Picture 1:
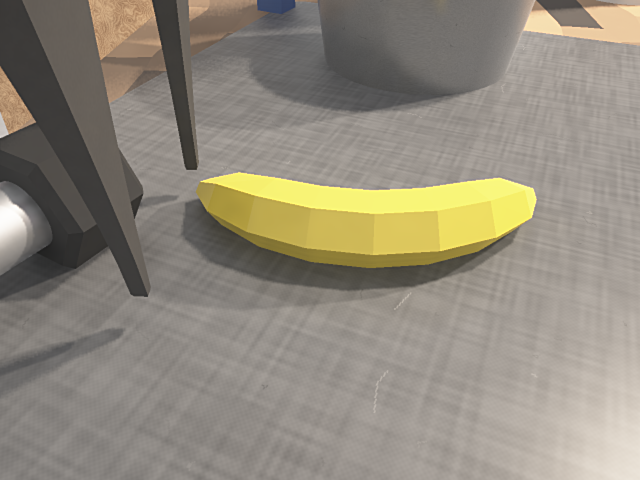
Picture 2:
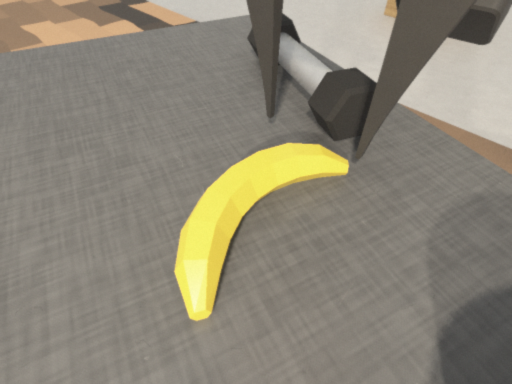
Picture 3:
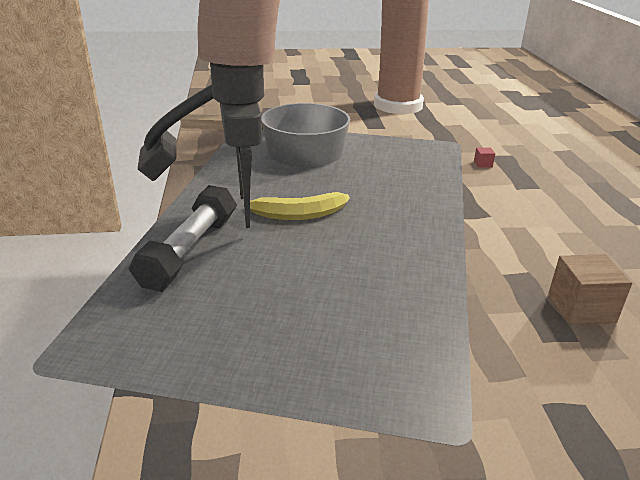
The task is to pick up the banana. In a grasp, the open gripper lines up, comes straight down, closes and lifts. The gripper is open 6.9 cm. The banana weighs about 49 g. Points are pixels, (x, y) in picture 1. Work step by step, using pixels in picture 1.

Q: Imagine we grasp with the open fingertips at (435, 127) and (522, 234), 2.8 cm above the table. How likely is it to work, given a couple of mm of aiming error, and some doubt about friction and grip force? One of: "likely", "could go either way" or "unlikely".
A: Way in: clear.
Between the pads: nothing. They close 0.5 cm short of it.
Answer: unlikely
